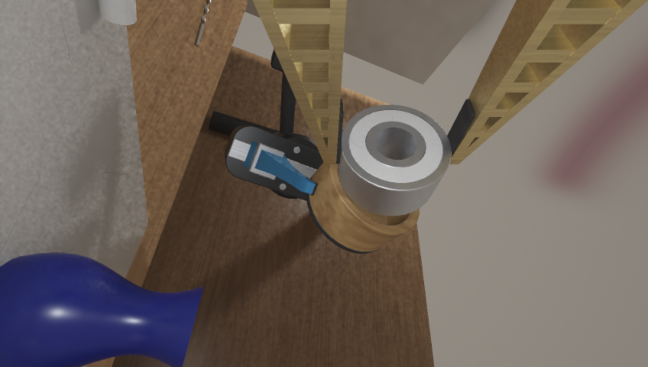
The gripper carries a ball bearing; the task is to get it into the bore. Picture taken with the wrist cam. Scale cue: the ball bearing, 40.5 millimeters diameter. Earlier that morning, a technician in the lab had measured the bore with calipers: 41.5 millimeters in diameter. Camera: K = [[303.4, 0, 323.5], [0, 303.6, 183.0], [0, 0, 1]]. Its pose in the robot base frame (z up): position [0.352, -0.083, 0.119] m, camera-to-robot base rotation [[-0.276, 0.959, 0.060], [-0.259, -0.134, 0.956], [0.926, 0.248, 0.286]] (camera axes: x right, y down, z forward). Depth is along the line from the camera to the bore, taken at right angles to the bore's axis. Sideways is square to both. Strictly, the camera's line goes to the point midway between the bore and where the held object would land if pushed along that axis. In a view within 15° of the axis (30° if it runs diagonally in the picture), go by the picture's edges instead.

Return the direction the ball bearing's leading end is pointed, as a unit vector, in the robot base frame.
[0.56, 0.74, 0.37]
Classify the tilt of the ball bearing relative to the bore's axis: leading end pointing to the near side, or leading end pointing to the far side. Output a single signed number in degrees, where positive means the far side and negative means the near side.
+24
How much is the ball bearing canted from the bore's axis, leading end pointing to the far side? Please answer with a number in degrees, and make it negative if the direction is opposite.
+24
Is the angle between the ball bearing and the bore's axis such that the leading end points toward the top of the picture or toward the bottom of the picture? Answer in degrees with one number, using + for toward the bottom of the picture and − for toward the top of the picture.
+18
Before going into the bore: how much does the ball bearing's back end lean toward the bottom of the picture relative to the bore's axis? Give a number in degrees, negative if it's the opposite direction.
-18
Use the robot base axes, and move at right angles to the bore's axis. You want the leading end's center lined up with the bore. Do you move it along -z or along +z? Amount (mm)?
+z, 4 mm
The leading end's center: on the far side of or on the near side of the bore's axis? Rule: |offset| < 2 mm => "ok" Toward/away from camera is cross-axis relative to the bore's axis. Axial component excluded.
near side
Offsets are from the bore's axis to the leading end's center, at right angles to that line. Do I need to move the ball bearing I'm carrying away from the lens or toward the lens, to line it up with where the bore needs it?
I need to move it away from the lens.
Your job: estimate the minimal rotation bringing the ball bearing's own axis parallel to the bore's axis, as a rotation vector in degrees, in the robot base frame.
[-22, 19, -6]
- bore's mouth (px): (377, 183)
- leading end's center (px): (386, 172)
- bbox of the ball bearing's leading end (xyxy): [338, 135, 435, 215]
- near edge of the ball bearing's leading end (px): (358, 205)
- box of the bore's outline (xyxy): [339, 146, 413, 224]
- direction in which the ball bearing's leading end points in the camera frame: [0.00, 0.53, 0.85]
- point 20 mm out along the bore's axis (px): (407, 157)
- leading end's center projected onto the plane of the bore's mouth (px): (371, 185)
